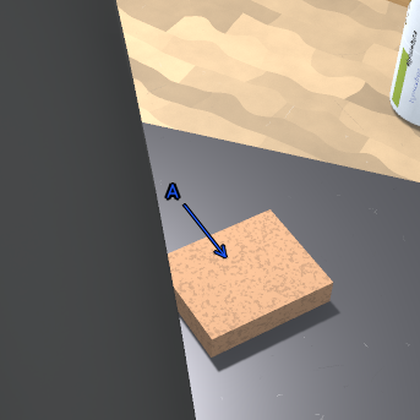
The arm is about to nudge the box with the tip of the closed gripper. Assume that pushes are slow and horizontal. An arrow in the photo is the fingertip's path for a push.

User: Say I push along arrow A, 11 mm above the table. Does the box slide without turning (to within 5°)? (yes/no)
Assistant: yes
